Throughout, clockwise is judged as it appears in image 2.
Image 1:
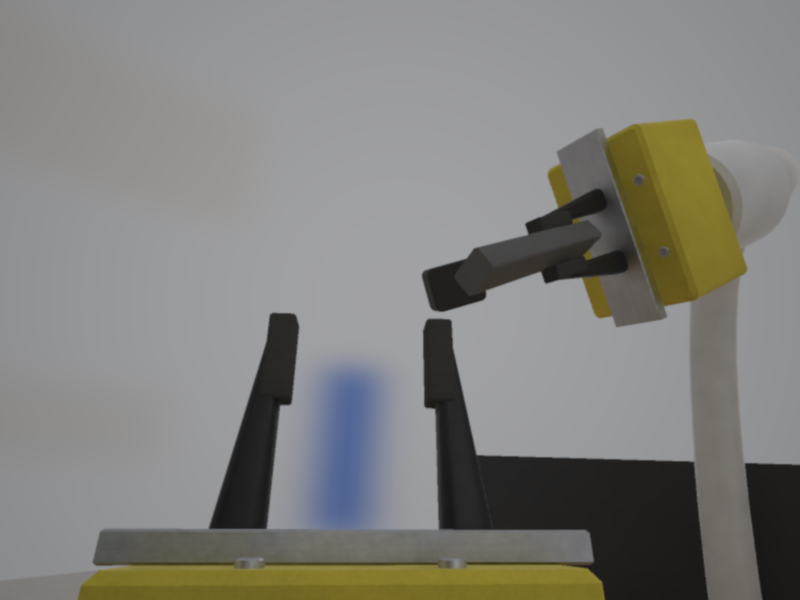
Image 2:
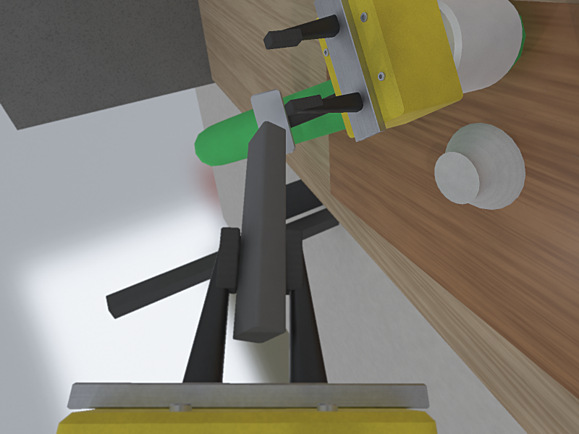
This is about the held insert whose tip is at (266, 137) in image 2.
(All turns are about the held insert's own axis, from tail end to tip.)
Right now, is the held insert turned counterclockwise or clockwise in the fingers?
clockwise

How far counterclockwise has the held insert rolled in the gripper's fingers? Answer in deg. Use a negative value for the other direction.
-27
